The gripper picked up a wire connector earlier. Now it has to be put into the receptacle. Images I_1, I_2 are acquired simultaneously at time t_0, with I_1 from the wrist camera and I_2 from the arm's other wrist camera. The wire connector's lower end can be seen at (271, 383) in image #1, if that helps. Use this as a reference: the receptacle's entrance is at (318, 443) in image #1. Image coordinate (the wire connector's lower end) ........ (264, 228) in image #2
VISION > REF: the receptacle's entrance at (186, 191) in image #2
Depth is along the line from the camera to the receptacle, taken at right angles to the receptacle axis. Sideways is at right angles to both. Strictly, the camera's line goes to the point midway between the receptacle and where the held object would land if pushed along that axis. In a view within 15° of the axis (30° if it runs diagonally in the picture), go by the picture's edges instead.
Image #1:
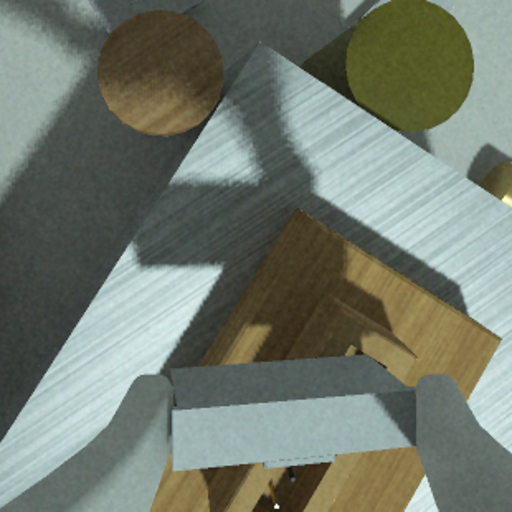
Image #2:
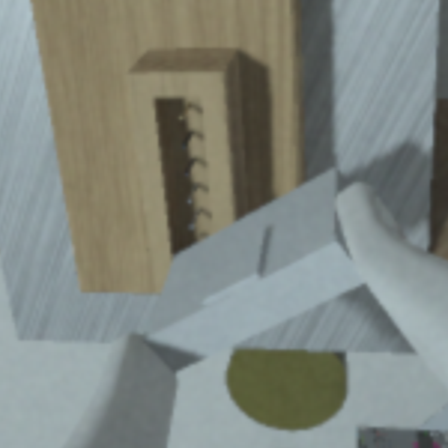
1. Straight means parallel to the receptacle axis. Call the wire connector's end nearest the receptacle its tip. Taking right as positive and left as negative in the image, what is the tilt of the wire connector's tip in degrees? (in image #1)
-4°
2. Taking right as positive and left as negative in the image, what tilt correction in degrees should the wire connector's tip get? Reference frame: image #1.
4°
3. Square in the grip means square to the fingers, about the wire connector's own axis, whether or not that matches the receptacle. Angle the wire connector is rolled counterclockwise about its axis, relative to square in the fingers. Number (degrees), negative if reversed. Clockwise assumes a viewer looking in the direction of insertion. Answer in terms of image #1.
1
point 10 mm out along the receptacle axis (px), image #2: (175, 215)
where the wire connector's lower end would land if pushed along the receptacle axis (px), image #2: (266, 220)
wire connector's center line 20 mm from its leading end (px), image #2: (252, 294)
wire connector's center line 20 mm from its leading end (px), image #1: (294, 418)
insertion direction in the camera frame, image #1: [-0.17, 0.03, 0.99]
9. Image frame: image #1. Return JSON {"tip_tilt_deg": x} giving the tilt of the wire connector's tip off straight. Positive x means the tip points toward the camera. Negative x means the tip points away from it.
{"tip_tilt_deg": -3}
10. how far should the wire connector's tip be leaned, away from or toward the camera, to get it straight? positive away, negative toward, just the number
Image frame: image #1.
-3°
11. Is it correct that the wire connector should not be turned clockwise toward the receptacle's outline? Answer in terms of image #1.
Yes
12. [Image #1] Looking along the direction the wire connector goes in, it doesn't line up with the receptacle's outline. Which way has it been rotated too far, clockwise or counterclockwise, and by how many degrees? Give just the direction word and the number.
clockwise 57
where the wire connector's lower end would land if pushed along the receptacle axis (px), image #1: (269, 377)
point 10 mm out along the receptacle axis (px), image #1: (328, 467)
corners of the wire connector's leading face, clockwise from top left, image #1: (170, 368), (366, 353), (367, 397), (170, 415)
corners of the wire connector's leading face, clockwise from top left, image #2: (174, 255), (336, 165), (361, 198), (200, 283)
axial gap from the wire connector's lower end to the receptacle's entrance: 0.0032 m
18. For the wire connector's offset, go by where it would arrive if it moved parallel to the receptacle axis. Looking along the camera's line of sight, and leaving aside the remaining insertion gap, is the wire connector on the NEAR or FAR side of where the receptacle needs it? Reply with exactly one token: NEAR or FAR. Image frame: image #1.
NEAR
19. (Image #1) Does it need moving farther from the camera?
Yes.
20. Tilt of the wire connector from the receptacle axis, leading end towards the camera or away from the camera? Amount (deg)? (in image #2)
towards, 5°
